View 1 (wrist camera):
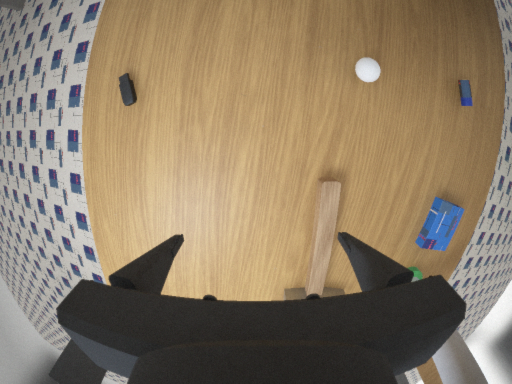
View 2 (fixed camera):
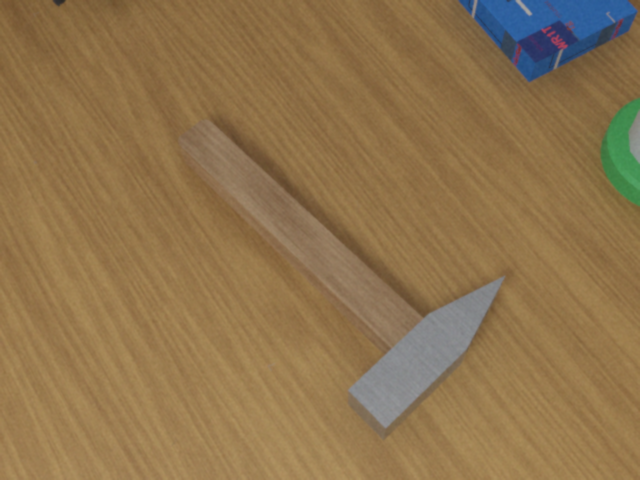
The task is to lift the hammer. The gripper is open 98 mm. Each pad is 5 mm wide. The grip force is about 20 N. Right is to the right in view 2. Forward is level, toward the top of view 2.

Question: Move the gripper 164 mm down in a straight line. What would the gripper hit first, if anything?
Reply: Nothing
